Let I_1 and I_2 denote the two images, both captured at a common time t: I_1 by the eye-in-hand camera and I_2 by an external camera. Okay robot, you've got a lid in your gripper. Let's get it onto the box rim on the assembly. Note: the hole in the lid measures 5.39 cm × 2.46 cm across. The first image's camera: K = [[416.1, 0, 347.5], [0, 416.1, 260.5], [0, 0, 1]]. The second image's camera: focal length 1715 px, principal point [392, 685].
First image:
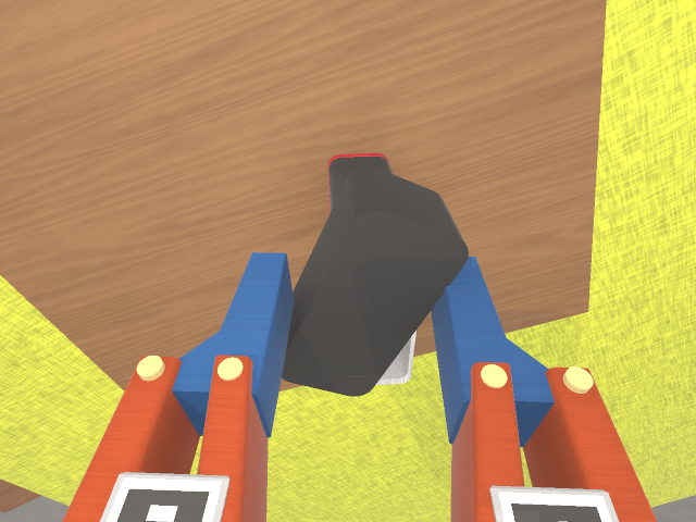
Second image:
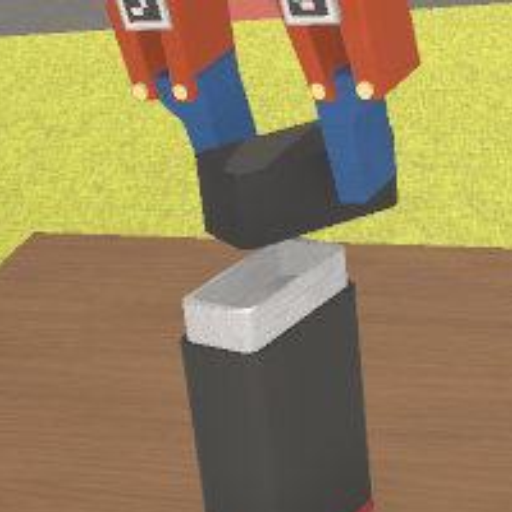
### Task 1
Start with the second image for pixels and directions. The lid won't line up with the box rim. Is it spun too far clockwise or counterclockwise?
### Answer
It's spun 25.1° too far clockwise.
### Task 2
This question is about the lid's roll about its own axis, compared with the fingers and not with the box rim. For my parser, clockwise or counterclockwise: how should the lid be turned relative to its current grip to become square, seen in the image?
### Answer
counterclockwise
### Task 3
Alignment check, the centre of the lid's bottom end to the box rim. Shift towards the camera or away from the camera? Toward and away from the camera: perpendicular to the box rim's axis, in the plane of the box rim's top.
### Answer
Towards
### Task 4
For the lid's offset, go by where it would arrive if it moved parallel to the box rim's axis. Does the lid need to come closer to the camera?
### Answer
Yes.
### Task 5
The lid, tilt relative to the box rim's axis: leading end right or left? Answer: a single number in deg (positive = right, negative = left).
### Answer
0.3
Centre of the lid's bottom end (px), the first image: [357, 264]
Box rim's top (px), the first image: [381, 335]
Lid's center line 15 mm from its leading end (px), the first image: [361, 298]
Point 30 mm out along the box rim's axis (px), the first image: [395, 414]
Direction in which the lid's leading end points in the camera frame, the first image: [-0.06, -0.58, 0.81]
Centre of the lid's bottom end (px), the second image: [302, 216]
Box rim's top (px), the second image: [265, 272]
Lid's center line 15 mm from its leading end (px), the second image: [297, 167]
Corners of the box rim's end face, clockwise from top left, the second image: [177, 301], [281, 234], [348, 245], [247, 315]
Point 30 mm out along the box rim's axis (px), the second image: [253, 170]
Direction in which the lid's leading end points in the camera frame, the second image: [0.07, 0.81, 0.58]
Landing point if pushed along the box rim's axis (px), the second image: [303, 227]
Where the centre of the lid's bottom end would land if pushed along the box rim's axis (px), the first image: [356, 257]
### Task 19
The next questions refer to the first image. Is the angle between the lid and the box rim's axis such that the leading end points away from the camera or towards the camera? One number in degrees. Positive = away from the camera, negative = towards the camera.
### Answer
0.8
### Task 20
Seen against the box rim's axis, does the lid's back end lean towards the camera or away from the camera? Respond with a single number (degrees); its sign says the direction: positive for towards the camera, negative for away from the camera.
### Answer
0.8
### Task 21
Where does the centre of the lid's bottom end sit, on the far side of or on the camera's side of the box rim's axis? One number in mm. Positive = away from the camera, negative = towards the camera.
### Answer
-34.4
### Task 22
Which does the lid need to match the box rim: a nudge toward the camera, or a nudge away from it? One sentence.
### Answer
It needs a nudge away from the camera.
